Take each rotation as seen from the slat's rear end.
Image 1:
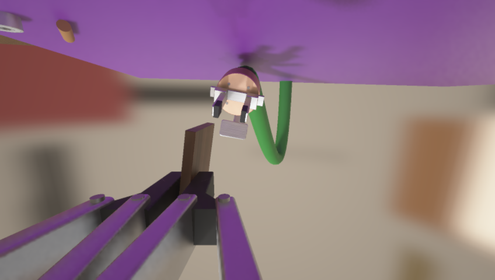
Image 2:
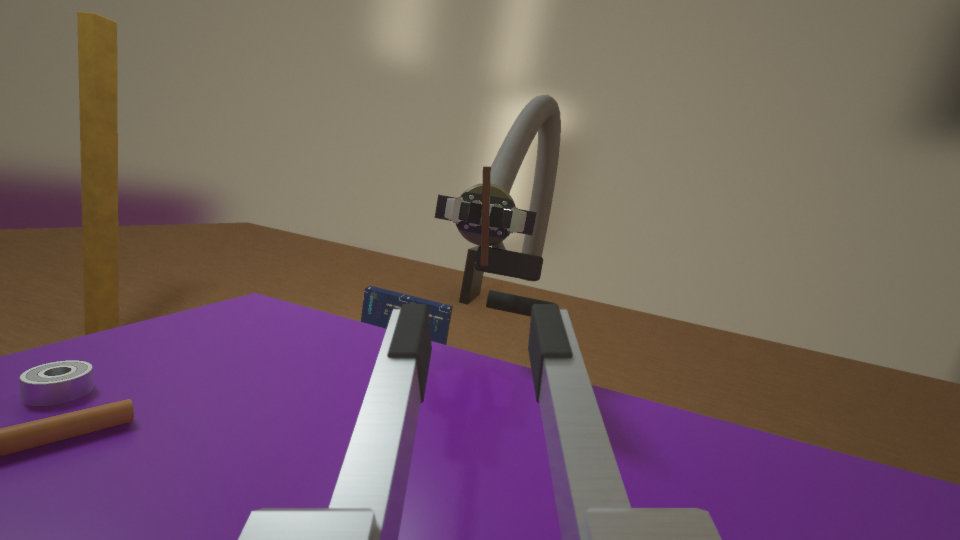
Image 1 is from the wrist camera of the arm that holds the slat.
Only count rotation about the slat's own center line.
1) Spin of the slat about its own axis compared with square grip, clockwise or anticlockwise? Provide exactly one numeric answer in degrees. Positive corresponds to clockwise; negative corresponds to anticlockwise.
9
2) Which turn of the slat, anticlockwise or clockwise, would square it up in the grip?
Anticlockwise
